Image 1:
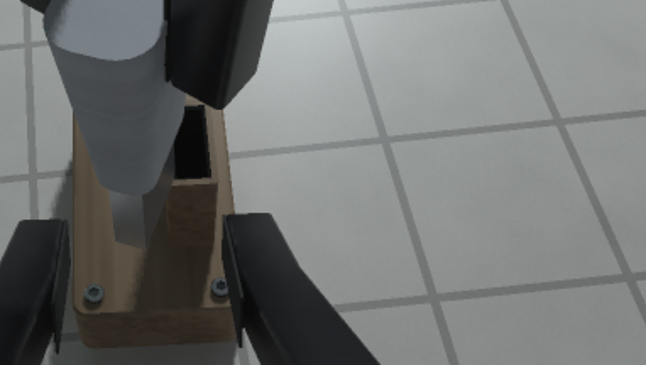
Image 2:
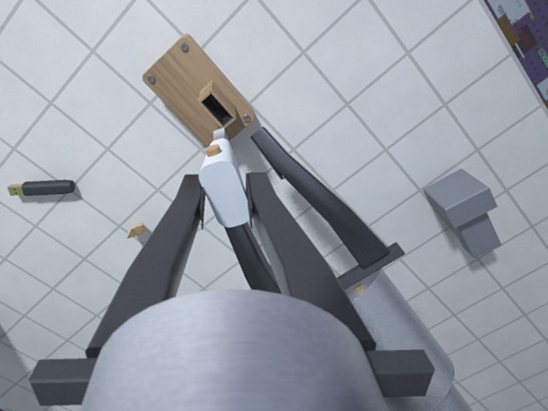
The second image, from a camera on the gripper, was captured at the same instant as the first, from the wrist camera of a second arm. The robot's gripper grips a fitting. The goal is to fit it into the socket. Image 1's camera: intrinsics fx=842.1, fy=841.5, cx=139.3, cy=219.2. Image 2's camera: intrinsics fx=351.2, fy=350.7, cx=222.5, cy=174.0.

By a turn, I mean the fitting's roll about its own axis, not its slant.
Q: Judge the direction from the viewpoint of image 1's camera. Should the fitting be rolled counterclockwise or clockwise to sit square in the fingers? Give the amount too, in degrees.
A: clockwise, 18°
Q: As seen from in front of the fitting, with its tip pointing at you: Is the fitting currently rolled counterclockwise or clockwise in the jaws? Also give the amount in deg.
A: clockwise, 18°
